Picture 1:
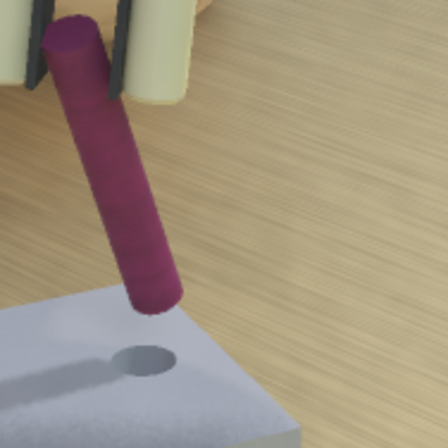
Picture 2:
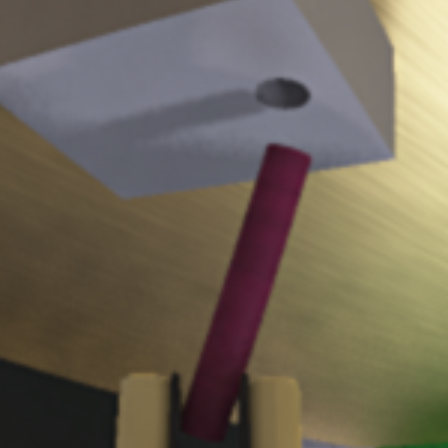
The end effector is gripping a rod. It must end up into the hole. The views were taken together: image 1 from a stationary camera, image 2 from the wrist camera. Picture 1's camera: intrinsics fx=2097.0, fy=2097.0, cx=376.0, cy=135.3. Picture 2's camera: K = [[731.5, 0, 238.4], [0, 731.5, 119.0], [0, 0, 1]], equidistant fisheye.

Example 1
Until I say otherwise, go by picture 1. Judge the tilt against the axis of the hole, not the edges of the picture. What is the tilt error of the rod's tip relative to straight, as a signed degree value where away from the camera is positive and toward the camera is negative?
+17°
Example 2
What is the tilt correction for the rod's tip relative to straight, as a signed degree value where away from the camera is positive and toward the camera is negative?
-17°
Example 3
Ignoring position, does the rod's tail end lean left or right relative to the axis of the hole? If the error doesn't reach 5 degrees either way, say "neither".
left
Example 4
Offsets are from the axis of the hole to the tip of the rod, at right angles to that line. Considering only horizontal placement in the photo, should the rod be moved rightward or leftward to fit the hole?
It should be moved leftward.
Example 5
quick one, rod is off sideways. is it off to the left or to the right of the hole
to the right
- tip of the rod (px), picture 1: [156, 295]
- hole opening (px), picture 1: [144, 360]
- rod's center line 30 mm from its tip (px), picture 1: [92, 104]
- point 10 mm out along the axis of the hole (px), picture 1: [142, 285]
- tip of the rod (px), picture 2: [289, 151]
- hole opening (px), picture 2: [282, 94]
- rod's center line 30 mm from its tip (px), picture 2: [222, 364]
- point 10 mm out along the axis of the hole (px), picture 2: [276, 155]
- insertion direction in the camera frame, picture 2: [0.11, -0.84, 0.53]
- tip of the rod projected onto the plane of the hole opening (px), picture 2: [294, 97]
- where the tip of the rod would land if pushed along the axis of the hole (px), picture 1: [157, 362]
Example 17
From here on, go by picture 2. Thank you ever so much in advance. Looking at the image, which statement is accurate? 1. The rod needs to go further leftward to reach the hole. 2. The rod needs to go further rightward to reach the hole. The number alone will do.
1
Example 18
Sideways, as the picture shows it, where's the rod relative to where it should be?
Too far right
